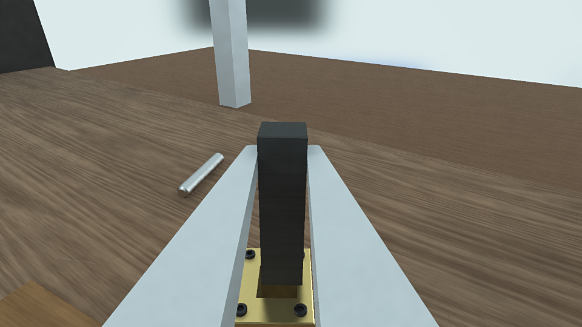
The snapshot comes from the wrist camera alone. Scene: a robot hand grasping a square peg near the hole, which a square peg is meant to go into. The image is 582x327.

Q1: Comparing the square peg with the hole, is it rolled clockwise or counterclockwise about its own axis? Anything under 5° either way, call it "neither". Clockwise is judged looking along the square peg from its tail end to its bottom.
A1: neither
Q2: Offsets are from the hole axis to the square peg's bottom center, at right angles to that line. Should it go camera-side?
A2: Yes.
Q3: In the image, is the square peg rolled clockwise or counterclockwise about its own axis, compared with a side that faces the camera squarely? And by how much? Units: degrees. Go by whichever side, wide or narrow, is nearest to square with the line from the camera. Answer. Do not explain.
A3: clockwise, 2°
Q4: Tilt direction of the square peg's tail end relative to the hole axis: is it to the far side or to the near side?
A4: far side
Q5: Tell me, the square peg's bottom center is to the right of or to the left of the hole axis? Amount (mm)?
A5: right, 2 mm
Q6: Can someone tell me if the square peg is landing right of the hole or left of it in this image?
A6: It's landing right of it.
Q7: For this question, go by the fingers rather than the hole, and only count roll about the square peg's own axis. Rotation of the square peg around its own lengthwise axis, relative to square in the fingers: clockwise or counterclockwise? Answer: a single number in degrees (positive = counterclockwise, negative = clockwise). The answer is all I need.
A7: 0
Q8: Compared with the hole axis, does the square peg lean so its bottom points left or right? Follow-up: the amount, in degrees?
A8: left, 1°
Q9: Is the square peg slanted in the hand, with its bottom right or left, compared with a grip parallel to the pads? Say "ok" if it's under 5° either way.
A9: ok
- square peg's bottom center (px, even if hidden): (282, 271)
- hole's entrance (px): (278, 280)
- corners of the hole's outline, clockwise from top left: (260, 265), (297, 265), (298, 298), (256, 298)
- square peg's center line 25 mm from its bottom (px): (282, 226)
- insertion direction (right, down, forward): [-0.01, 0.89, 0.46]
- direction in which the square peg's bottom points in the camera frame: [-0.02, 0.92, 0.40]
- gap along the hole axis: 4 mm
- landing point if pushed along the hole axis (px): (282, 276)
